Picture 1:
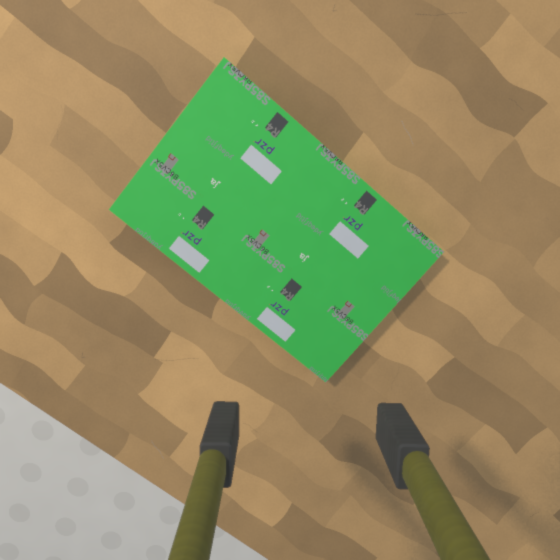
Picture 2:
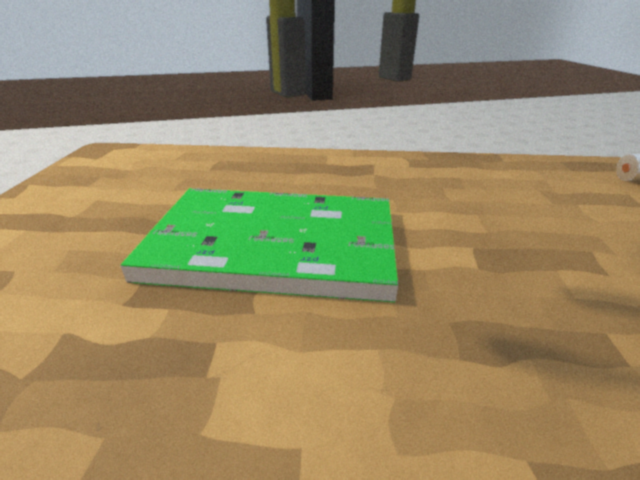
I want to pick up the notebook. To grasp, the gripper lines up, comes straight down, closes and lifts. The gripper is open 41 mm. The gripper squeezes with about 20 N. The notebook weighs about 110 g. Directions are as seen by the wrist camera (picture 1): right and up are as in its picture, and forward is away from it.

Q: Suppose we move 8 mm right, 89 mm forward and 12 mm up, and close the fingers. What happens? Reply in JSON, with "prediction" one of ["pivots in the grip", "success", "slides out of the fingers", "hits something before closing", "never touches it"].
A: {"prediction": "hits something before closing"}

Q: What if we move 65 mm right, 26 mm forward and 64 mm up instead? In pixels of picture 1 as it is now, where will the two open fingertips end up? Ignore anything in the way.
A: (426, 218) and (538, 219)

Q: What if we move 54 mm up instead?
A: (238, 240) and (374, 242)
